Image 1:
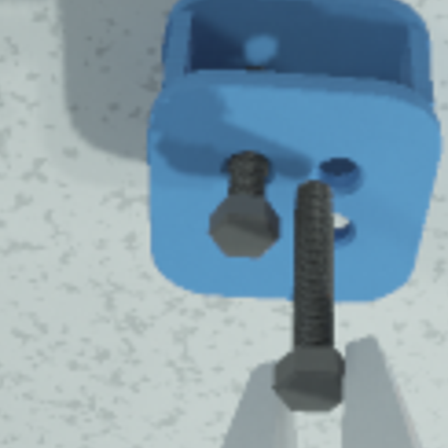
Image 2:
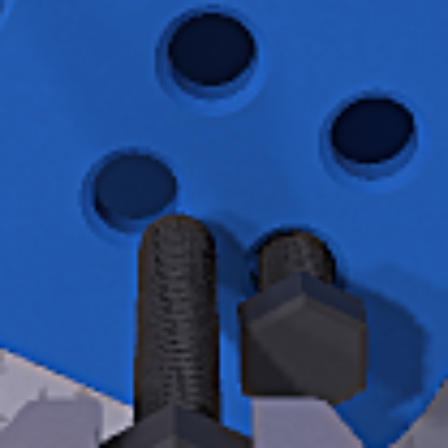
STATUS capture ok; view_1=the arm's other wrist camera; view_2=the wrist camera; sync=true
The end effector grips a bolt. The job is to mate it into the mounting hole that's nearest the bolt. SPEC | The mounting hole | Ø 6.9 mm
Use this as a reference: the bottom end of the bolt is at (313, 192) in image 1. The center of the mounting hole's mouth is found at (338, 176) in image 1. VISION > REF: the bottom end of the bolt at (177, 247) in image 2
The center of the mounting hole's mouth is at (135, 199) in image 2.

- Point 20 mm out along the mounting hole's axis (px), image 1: (339, 271)
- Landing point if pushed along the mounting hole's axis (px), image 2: (177, 224)
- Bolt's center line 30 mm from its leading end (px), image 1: (313, 346)
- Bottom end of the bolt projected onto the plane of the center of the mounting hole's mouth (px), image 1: (314, 173)
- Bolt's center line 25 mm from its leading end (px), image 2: (177, 409)
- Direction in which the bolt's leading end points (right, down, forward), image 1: [0.00, -0.81, 0.58]

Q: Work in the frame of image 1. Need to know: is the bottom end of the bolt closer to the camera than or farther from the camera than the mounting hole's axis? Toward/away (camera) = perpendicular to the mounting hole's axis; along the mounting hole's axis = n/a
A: Closer
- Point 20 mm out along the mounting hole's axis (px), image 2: (130, 317)

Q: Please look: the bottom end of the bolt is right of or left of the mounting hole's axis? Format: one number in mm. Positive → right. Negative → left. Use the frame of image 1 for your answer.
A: -4

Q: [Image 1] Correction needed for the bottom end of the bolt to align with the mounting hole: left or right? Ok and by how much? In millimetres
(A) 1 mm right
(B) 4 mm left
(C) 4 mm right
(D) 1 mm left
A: C
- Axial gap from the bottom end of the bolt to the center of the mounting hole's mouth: 4 mm

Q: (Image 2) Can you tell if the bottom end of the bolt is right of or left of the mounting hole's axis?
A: Right

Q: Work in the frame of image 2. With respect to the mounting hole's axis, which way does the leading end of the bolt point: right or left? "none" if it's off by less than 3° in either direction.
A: none
